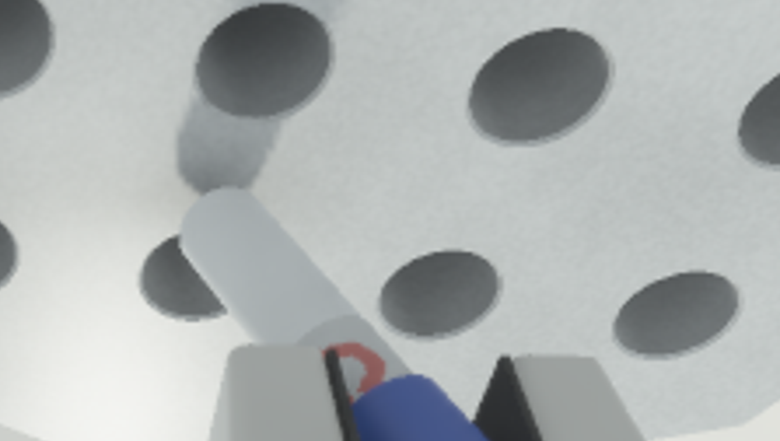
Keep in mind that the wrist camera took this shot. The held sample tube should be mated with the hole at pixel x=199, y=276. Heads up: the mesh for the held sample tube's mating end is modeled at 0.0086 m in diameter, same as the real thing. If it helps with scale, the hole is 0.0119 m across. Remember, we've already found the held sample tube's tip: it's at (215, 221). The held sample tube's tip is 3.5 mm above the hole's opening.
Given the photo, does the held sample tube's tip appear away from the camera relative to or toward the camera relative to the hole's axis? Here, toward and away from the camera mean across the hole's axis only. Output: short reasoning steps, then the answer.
Leading end at (215, 221), hole at (199, 276)
Gap along the axis ≈ 3.5 mm
Pushed straight in, it lands at (211, 198)
Its miss has a component of 74.2 px toward the camera
Scale that way ≈ 7.6 px/mm
Offset = 74.2 / 7.6 = 9.8 mm
=> toward
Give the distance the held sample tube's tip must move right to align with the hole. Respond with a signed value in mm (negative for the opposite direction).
-2.3
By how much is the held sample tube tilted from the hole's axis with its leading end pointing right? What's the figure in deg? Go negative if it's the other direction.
-21
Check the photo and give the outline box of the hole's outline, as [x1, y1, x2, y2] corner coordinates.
[142, 231, 257, 318]
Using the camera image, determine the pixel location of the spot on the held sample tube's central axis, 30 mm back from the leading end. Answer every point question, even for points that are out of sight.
(386, 425)
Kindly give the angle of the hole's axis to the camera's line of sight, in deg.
42°
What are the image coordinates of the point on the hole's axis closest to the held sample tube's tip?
(202, 298)
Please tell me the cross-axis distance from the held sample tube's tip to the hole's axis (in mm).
10.0 mm
